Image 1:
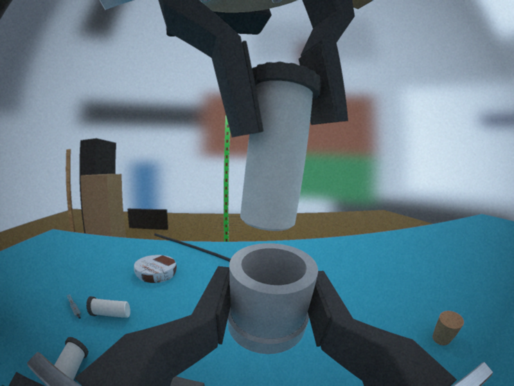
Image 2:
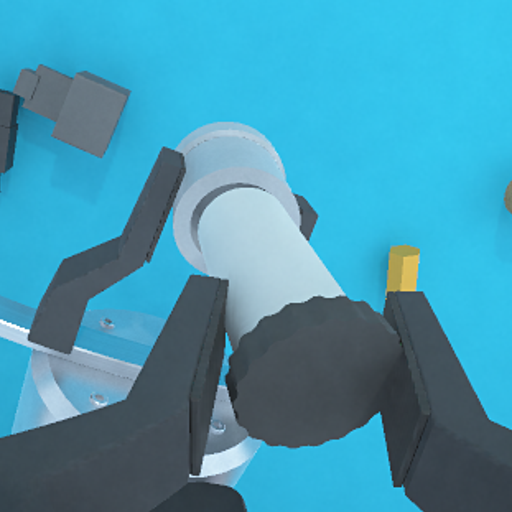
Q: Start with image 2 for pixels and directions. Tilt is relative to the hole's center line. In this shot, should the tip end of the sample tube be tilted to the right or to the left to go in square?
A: It should be tilted to the right.
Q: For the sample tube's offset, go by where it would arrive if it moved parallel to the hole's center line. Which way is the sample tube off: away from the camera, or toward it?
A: toward
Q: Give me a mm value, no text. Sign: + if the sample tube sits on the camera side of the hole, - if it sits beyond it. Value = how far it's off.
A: 6.9
